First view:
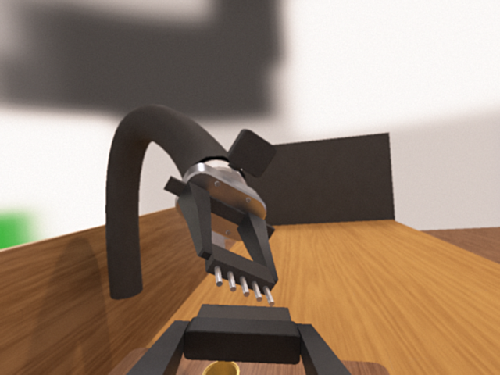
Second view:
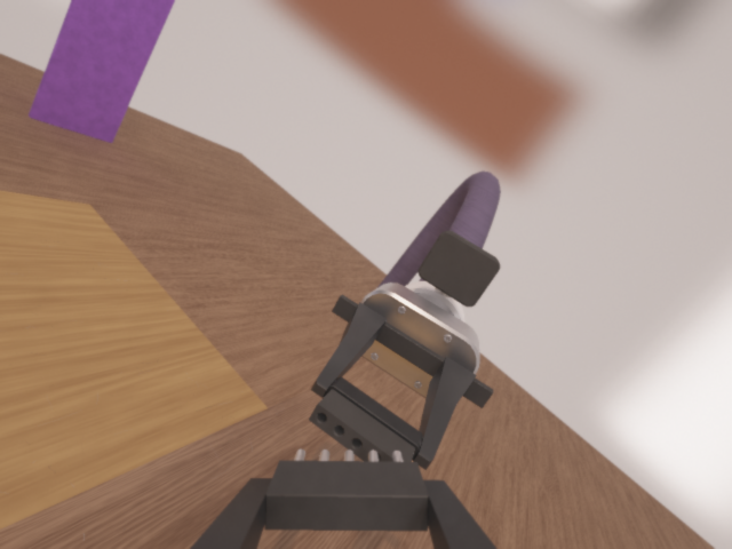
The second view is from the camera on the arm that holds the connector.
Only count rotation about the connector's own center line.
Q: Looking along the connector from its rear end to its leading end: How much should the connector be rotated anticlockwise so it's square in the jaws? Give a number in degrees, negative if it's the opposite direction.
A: 0
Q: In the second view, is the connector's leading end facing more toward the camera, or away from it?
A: Away
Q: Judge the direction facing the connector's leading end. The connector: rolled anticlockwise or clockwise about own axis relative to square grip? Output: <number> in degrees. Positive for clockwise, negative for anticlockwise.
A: 0
